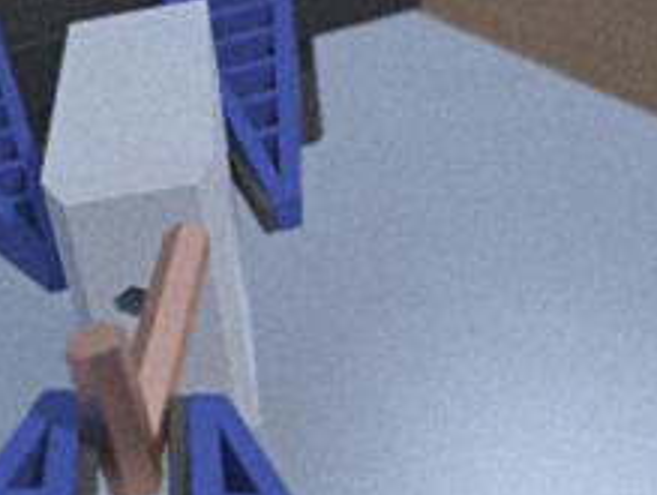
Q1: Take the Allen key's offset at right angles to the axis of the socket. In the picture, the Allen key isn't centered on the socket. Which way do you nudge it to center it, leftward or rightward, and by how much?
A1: Leftward, 5.7 mm
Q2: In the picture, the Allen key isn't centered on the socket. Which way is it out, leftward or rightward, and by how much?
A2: Rightward, 5.7 mm
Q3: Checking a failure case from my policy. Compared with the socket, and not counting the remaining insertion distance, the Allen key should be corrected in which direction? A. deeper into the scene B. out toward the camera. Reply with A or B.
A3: A
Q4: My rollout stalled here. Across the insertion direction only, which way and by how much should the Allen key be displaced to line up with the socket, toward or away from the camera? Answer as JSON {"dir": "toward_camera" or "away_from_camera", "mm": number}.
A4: {"dir": "away_from_camera", "mm": 14.3}
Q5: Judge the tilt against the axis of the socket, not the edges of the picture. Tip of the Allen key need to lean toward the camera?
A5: No
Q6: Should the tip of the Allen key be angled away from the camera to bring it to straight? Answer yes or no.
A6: yes
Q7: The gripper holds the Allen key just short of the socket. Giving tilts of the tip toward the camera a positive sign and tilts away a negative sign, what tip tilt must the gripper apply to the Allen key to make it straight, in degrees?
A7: -2.3°
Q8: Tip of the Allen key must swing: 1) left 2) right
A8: 1
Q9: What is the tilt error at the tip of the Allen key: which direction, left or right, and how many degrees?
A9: Right, 8.2°
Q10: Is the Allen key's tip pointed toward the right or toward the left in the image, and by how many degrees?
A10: Toward the right, 8.2°
